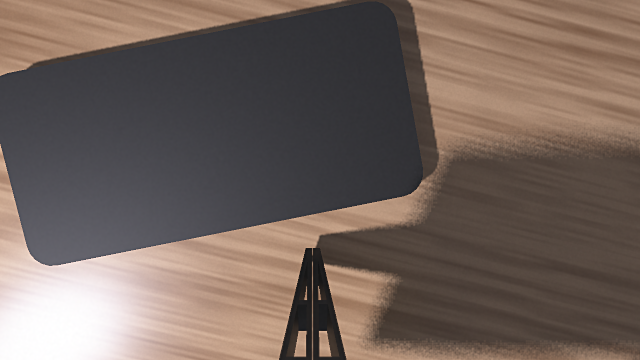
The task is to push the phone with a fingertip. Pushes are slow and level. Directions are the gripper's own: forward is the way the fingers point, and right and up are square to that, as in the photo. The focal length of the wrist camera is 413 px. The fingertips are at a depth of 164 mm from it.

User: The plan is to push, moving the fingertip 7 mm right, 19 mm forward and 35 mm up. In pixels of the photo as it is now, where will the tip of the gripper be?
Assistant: (330, 155)

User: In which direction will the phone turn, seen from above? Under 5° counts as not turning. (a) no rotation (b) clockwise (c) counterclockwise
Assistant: c
